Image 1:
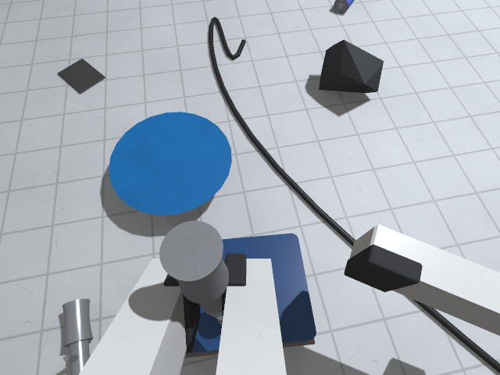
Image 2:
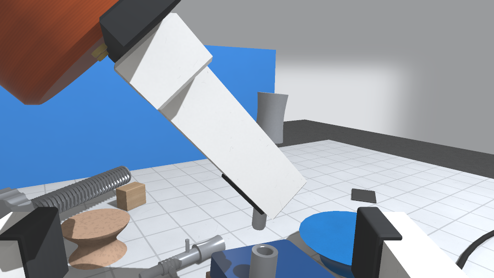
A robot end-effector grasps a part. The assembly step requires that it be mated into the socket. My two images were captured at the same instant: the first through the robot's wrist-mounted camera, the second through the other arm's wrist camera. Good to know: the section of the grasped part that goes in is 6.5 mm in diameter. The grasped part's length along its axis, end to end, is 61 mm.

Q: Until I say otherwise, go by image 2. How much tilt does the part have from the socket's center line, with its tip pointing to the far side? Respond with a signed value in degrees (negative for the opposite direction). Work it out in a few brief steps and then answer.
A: If it were straight, the part would be seen about 65° from end-on
It's seen about 65° from end-on
Its back end leans 65 - 65 = 0°
=> 0
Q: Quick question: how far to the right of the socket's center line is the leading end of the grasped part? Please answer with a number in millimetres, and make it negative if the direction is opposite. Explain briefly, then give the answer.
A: Tip at [258, 227], socket at [265, 250]
Gap along the axis ≈ 10.2 mm
Pushed straight in, it lands at [256, 248]
Its miss has a component of 9.0 px left
Scale that way ≈ 2.17 px/mm
Offset = 9.0 / 2.17 = 4.1 mm
=> -4.1
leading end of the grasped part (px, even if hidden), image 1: [217, 308]
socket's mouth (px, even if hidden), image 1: [227, 305]
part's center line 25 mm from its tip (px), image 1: [210, 292]
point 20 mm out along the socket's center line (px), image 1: [223, 293]
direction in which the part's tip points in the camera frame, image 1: [0.00, 0.54, 0.84]
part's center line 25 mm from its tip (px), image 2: [264, 175]
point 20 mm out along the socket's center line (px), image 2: [269, 209]
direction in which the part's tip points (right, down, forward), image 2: [-0.10, 0.98, 0.17]
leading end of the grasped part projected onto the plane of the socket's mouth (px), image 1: [220, 313]
